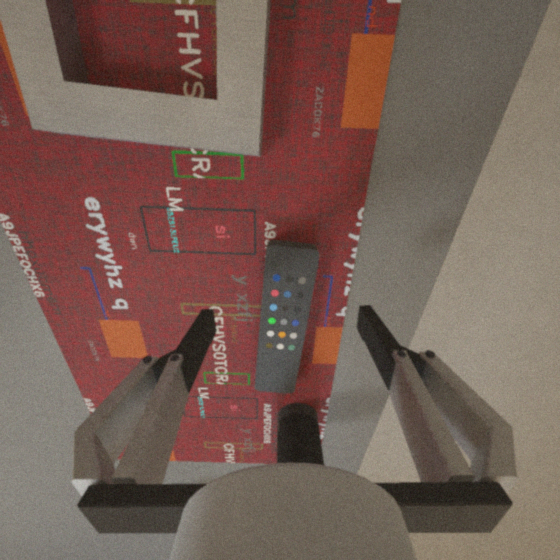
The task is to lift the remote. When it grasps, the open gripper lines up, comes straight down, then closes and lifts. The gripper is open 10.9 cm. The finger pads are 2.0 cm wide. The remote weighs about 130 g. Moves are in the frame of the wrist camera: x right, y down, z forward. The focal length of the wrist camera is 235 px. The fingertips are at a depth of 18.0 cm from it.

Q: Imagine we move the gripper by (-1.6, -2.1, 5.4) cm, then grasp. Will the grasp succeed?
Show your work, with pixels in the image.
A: Open fingertips: (213, 289) and (323, 287)
Their height above the table: 0.9 cm
Way in: clear.
The fingers overlap it by 1.0 cm from their tips.
Width at the pads: 4.7 cm
Once gripped, the pads press on it head-on.
Weight: about 130 g
Center of mass: (282, 325), 4.6 cm horizontally from the middle of where it's gripped
The pads can hold that.
Answer: Yes

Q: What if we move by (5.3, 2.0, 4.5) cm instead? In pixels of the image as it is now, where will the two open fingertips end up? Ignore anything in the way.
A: (283, 332) and (397, 330)

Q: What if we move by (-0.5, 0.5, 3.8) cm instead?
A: (220, 318) and (338, 316)

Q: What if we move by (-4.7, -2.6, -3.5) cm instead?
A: (124, 287) and (299, 282)

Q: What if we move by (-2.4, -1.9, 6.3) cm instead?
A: (208, 291) and (313, 288)

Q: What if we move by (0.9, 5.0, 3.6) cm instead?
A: (235, 367) and (354, 365)

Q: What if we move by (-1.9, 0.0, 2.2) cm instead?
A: (200, 315) and (327, 312)
